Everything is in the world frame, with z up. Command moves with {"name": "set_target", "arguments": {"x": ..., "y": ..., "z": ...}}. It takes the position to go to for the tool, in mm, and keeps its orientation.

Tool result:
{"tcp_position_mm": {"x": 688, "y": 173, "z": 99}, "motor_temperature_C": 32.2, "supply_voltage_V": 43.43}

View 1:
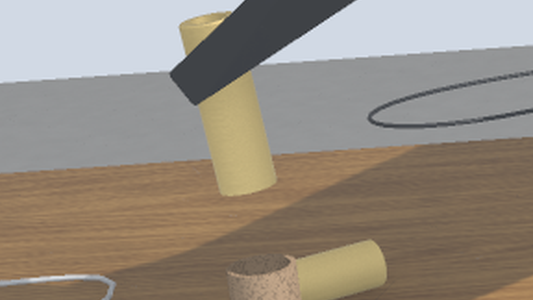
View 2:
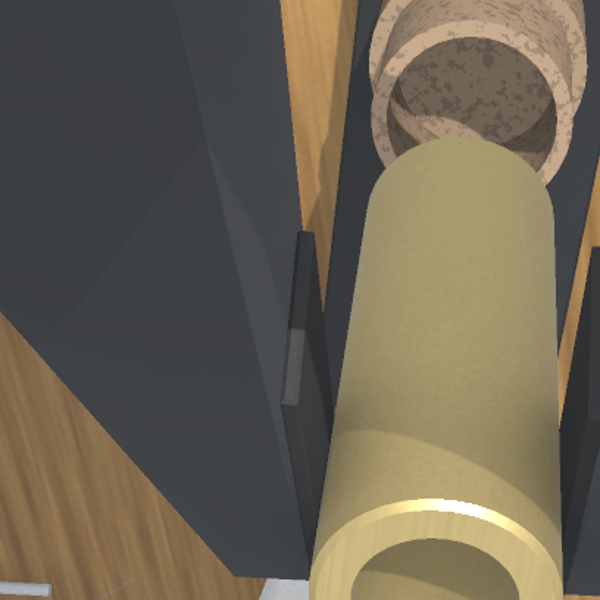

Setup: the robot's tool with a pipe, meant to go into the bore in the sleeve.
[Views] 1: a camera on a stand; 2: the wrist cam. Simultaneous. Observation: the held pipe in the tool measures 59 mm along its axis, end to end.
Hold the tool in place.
{"name": "set_target", "arguments": {"x": 688, "y": 173, "z": 99}}
